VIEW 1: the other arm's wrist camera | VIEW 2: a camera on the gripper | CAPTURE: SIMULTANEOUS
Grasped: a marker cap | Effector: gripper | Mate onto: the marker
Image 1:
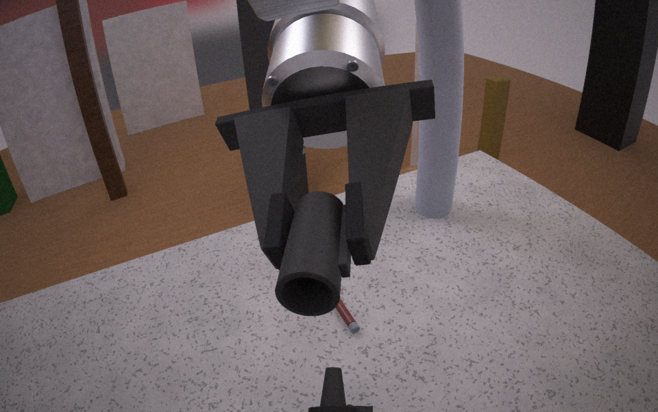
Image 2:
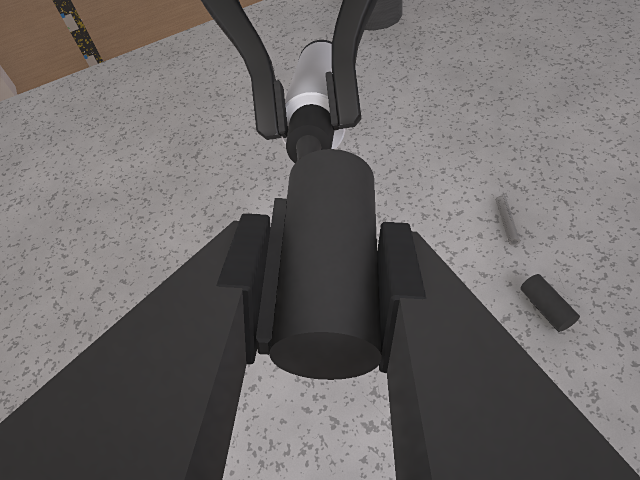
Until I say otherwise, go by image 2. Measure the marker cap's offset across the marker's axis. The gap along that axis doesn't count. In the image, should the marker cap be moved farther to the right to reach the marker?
No
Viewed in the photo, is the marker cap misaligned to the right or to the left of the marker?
Right
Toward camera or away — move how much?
5.5 mm away from the camera.
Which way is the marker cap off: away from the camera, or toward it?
toward
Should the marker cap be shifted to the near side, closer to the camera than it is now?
No
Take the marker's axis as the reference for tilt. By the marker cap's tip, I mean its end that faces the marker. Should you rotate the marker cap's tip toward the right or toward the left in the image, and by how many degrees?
Toward the right, 1.7°
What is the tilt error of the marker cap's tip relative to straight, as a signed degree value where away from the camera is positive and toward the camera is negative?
-19.3°
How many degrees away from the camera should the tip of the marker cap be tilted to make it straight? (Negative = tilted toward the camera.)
19.3°
